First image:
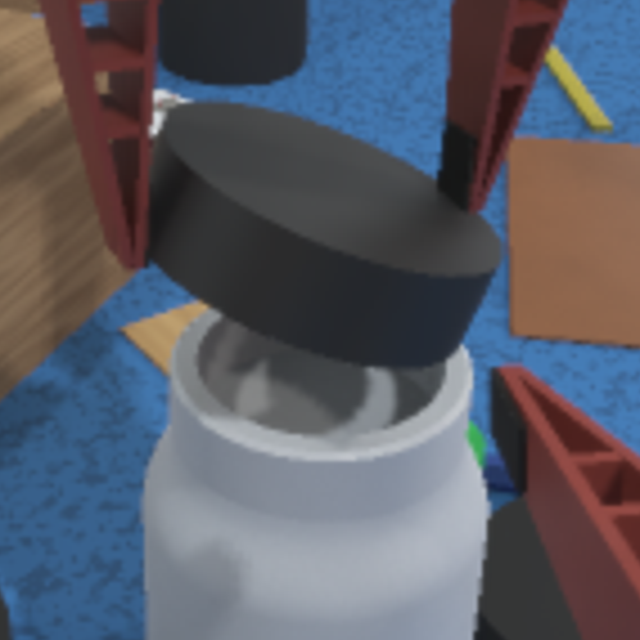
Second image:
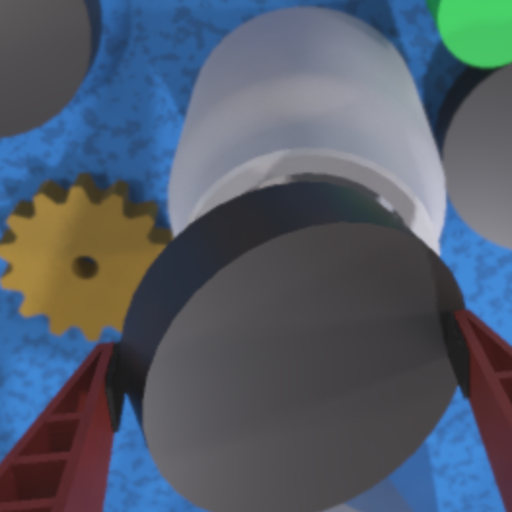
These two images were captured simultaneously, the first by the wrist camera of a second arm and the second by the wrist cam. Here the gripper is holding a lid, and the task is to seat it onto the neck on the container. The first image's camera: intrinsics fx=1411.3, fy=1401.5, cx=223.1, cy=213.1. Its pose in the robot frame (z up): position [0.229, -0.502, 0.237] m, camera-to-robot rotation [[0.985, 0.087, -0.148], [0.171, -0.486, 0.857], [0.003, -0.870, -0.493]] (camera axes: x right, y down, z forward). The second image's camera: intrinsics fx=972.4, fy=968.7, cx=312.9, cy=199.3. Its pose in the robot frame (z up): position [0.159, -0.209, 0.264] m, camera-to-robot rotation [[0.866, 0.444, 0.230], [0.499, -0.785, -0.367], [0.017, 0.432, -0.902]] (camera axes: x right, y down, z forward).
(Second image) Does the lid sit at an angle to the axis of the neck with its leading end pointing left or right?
left

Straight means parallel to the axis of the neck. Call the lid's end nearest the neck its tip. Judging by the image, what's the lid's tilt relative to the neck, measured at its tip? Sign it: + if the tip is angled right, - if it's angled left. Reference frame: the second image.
-22°

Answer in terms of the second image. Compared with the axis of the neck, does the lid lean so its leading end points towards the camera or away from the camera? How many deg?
0°
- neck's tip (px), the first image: (320, 359)
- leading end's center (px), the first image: (296, 270)
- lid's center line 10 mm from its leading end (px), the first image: (317, 219)
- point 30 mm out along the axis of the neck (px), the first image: (327, 214)
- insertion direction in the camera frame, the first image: [0.00, 0.87, 0.49]
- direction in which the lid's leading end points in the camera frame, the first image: [-0.35, 0.87, 0.35]
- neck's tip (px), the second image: (309, 271)
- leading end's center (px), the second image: (280, 329)
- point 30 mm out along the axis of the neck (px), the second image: (311, 354)
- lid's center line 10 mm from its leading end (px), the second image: (300, 358)
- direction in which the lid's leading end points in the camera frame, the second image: [-0.38, -0.40, 0.83]
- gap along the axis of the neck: 0.021 m
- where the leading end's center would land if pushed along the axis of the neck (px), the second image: (281, 274)
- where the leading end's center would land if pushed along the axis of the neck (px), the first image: (292, 367)

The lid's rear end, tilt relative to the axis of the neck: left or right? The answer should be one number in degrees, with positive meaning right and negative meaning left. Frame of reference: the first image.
20

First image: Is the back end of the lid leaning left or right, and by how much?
Right, 20°
